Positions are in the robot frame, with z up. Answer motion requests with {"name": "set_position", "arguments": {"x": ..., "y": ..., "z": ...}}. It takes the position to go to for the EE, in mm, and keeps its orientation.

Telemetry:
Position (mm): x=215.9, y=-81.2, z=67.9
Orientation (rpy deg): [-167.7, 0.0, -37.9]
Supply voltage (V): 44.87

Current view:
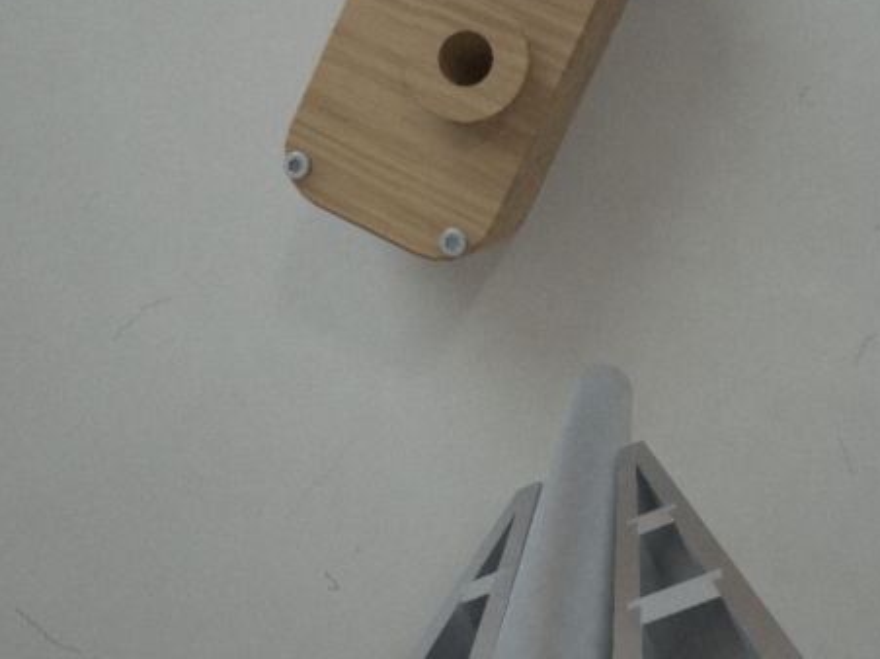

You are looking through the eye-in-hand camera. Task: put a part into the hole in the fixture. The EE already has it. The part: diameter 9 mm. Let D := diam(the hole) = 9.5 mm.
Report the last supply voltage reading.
44.87 V
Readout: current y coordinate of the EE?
-81.2 mm
